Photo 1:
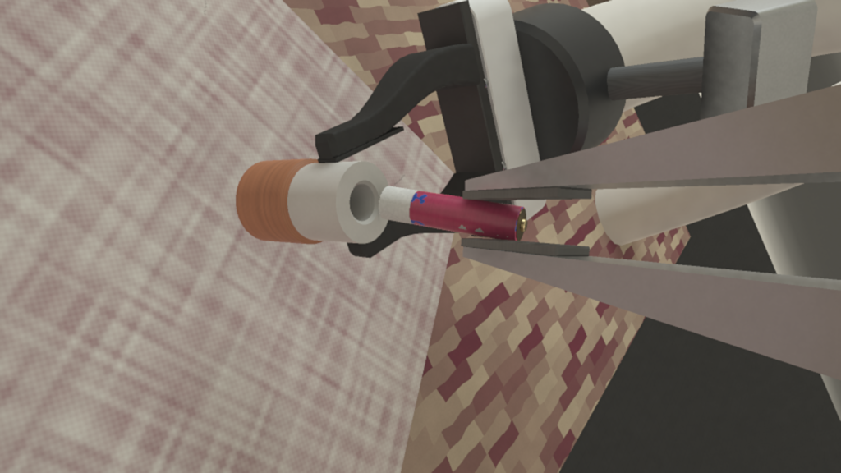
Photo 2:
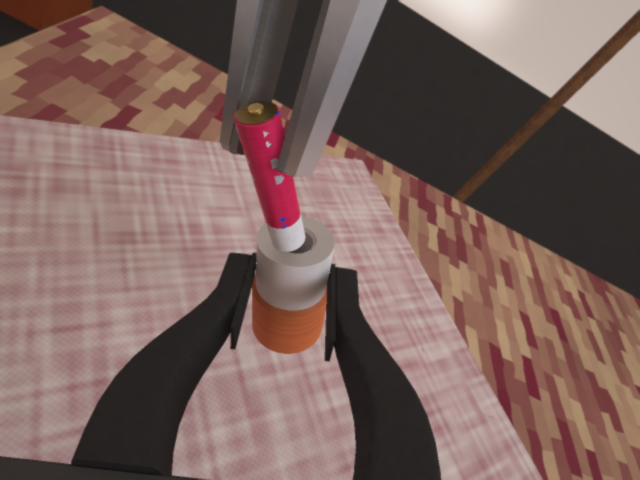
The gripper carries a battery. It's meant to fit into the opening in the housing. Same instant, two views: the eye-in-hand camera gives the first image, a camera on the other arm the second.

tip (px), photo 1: (385,202)
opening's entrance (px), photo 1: (364,202)
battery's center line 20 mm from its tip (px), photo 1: (444,212)
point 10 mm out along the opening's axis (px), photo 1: (389,202)
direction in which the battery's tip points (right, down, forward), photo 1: [-0.90, -0.17, 0.39]
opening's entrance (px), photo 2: (295,238)
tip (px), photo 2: (288,239)
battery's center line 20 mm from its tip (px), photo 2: (276,191)
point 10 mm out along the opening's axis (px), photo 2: (298,214)
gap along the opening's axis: 3.9 mm
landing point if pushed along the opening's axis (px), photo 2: (288,248)
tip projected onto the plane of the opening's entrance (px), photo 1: (376,202)
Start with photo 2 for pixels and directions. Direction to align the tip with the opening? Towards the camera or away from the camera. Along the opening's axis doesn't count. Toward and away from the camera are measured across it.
away
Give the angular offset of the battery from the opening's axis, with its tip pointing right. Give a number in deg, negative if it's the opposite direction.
13
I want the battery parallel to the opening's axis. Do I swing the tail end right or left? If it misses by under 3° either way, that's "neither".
right
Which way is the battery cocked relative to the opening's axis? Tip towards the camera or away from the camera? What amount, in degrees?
8° away
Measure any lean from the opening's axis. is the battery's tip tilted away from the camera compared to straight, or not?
yes
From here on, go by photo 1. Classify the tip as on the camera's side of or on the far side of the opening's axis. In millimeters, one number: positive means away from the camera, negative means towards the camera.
5.5
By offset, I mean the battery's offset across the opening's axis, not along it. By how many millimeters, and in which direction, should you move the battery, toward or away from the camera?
5.5 mm toward the camera
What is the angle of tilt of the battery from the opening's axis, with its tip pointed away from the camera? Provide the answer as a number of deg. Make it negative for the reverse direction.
-13
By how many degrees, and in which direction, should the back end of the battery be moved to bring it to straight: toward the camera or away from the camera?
13°, toward the camera
